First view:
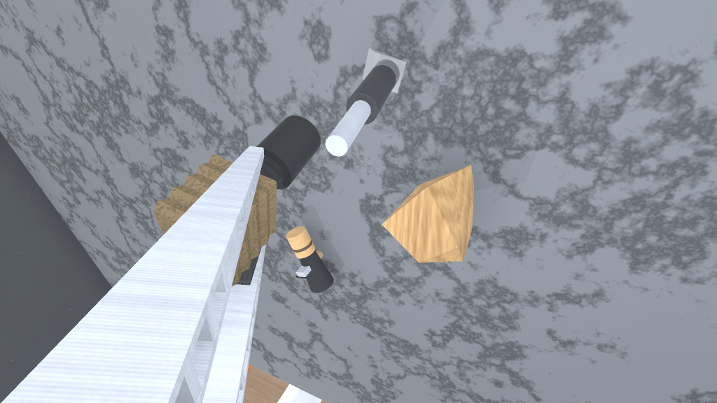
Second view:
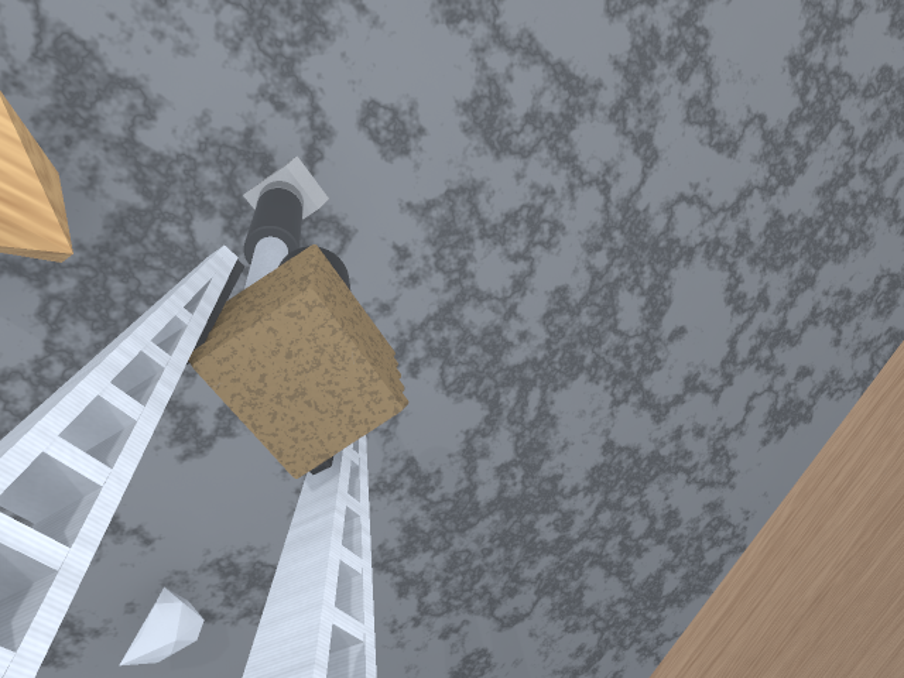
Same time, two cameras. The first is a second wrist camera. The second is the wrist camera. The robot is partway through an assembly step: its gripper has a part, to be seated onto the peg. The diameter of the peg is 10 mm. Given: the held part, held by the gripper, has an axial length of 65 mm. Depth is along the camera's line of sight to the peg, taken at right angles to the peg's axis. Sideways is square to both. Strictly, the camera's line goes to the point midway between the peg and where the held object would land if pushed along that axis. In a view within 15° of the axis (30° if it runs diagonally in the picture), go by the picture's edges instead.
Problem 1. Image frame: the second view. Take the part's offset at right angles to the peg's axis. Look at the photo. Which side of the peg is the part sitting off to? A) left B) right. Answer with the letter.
B
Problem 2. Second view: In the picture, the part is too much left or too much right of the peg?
Too much right
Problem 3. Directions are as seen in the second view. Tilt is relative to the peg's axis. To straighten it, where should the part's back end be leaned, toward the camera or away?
It should be leaned away from the camera.
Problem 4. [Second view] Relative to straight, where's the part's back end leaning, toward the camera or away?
It's leaning toward the camera.
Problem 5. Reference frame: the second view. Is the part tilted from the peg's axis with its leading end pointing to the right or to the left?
Right
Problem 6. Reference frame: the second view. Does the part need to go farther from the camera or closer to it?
Farther from the camera, by 9.0 mm.
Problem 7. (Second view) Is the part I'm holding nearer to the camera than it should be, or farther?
It's nearer than it should be.
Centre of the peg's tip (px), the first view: (336, 146)
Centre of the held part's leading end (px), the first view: (301, 134)
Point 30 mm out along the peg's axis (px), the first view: (308, 186)
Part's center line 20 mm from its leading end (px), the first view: (276, 162)
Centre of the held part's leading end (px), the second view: (312, 281)
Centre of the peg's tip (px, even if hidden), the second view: (261, 302)
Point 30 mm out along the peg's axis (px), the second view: (250, 360)
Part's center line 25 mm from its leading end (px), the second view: (310, 311)
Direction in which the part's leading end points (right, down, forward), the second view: [-0.21, -0.33, 0.92]
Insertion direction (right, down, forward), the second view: [-0.21, -0.46, 0.86]
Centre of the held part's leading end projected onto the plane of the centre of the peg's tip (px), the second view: (312, 276)
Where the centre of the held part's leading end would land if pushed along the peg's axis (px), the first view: (304, 131)
